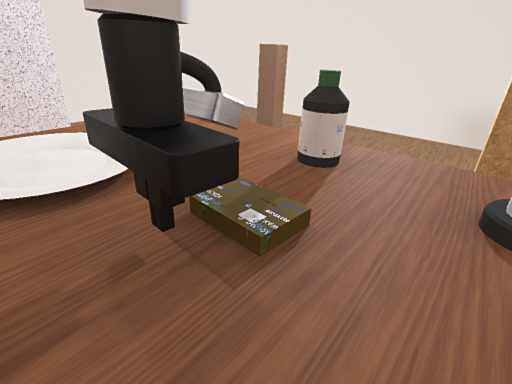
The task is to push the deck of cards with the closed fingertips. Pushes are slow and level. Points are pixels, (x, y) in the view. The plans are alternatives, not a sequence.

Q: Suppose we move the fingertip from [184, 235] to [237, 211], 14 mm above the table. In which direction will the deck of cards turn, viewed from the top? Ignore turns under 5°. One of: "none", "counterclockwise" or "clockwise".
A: none

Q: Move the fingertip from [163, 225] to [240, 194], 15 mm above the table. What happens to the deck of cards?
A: It slides, and turns clockwise by about 30° (seen from above).

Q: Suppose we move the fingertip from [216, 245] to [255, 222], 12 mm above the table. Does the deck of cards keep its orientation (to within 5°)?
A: No.

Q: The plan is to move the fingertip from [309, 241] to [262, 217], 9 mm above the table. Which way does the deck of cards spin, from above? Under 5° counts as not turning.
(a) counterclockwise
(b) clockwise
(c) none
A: c

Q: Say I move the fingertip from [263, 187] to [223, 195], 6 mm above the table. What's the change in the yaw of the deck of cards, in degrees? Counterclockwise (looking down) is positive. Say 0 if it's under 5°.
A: 31

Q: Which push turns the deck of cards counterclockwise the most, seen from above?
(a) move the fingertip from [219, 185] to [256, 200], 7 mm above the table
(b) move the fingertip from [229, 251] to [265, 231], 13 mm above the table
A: (b)

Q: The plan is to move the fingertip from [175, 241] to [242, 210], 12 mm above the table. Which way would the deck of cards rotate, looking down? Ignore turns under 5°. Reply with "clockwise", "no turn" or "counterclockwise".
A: no turn

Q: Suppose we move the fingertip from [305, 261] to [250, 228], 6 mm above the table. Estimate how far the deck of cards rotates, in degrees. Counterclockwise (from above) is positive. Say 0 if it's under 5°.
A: -11

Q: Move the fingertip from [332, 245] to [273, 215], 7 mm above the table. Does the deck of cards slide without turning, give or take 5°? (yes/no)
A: no
